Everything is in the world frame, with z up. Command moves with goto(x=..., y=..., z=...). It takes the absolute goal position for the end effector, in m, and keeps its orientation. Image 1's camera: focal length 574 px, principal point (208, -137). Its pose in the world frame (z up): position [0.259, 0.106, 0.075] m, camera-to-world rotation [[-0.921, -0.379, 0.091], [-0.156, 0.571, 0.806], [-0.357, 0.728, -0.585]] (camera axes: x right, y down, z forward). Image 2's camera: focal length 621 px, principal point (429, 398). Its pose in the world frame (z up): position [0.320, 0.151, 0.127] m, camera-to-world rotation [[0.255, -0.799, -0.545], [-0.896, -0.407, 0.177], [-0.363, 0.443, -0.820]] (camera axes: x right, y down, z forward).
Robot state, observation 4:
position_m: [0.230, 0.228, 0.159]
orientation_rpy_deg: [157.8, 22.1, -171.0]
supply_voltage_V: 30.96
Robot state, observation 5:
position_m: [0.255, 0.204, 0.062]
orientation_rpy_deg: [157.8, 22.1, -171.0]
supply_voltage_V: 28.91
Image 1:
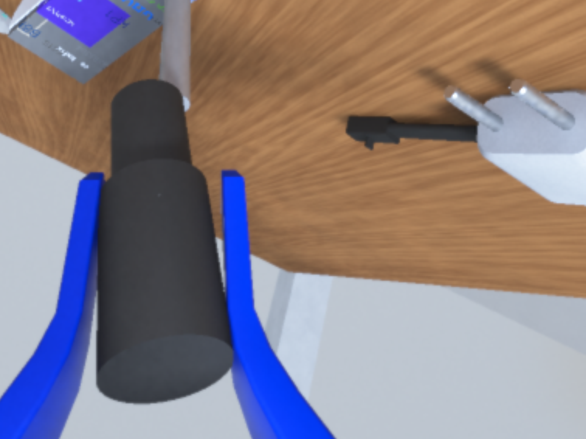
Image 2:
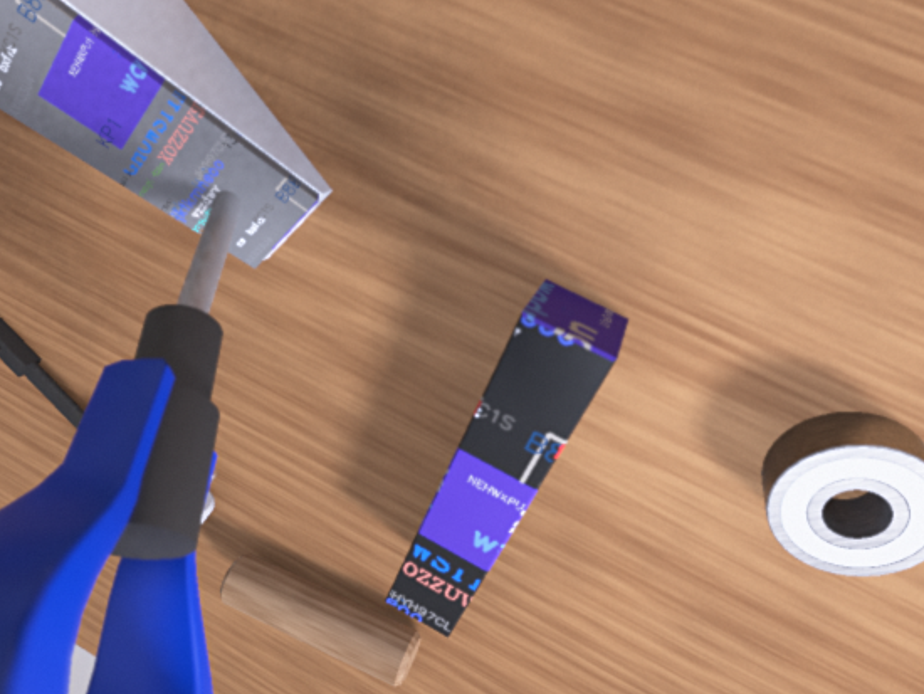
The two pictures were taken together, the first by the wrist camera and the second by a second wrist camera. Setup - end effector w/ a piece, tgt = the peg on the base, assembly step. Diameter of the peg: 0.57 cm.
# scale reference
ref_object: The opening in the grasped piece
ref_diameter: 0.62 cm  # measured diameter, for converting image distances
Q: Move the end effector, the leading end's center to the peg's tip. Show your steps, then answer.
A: Now at [0.255, 0.204, 0.062]
Move by [-0.004, 0.002, -0.002]
x: 0.255 - 0.004 = 0.251
y: 0.204 + 0.002 = 0.206
z: 0.062 - 0.002 = 0.060
=> goto(x=0.251, y=0.206, z=0.060)
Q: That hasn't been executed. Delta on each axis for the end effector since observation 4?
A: [0.025, -0.024, -0.097]
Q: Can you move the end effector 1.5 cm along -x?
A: goto(x=0.240, y=0.204, z=0.062)
